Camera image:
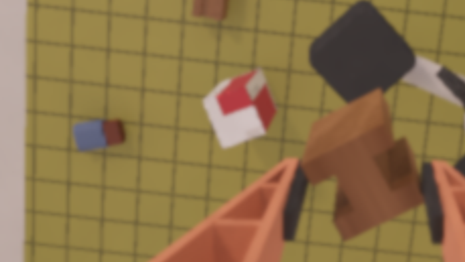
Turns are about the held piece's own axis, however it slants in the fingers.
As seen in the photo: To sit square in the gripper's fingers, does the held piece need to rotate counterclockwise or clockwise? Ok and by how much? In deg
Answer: 28.4 degrees clockwise
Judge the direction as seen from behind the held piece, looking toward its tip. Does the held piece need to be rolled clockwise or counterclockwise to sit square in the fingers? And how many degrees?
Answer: 28.4 degrees clockwise
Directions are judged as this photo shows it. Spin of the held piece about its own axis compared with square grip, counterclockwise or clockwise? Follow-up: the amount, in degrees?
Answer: 28.4 degrees counterclockwise
